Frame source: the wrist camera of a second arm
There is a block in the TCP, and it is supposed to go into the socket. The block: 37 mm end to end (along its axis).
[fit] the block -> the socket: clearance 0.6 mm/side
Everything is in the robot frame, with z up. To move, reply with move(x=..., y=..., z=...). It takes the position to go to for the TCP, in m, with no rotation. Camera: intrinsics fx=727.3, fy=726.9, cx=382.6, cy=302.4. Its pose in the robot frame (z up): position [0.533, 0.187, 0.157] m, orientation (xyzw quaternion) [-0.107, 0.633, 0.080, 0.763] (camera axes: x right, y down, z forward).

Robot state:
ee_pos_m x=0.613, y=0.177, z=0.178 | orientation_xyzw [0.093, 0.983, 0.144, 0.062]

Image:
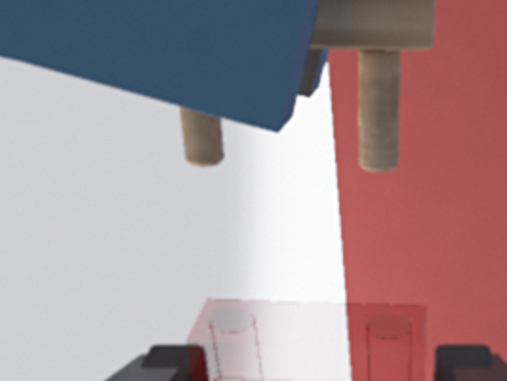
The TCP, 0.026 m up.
move(x=0.613, y=0.177, z=0.204)
